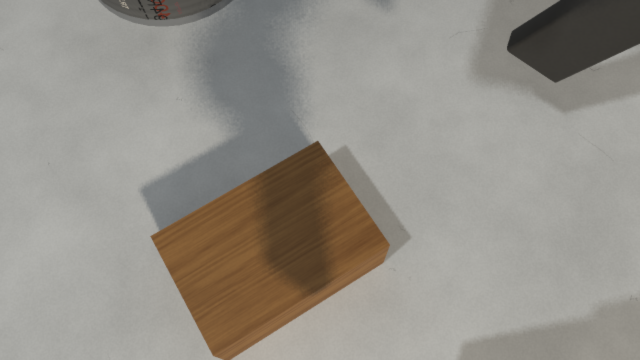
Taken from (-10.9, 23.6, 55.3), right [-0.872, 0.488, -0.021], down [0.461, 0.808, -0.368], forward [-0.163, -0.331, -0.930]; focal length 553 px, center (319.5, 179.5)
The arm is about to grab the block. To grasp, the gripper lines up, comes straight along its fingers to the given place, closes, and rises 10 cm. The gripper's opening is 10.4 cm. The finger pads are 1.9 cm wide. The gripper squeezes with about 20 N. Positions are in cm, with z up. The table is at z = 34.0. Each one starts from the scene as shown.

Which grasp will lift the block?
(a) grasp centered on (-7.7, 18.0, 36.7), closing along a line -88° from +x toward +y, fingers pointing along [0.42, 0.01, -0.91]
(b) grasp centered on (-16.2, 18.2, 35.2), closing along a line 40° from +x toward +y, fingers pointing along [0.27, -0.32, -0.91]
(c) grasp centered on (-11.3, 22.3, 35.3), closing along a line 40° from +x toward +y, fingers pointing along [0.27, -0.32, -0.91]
(a)
